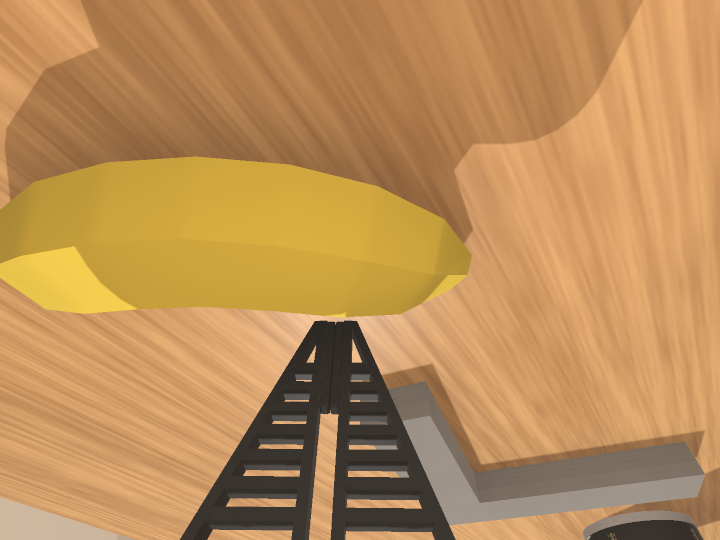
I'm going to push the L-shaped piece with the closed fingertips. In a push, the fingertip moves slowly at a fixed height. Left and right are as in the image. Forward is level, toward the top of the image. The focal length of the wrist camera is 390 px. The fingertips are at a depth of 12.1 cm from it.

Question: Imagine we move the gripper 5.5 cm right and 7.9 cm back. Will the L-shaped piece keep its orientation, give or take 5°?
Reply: Yes
